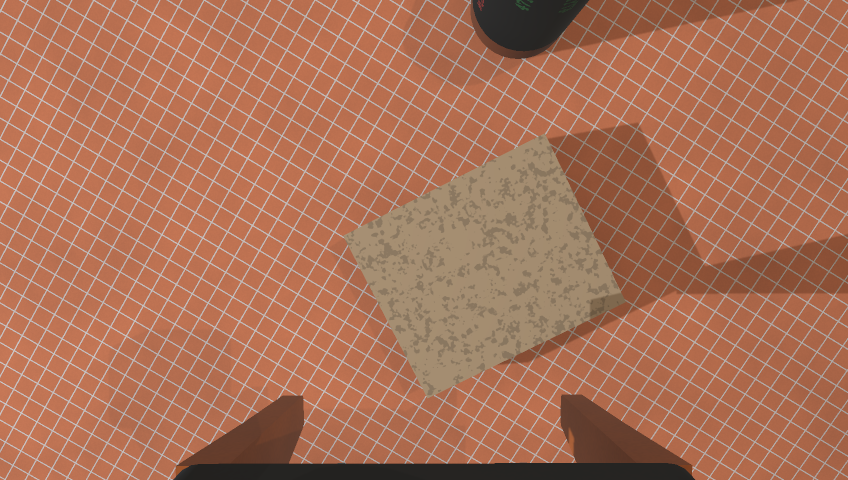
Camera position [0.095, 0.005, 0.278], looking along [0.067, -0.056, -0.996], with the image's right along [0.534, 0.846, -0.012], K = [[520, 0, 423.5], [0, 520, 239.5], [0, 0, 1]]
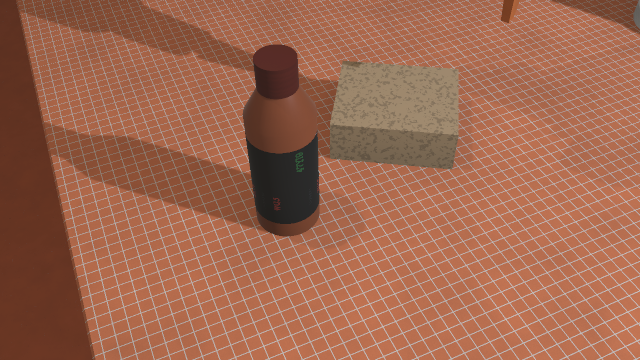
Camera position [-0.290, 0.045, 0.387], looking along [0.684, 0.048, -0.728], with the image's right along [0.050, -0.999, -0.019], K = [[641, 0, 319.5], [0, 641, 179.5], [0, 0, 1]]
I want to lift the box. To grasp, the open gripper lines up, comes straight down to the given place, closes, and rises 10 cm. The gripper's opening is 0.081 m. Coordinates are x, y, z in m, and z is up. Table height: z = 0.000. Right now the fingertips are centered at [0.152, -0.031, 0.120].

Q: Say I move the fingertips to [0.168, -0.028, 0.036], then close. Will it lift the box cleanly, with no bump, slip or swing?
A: No
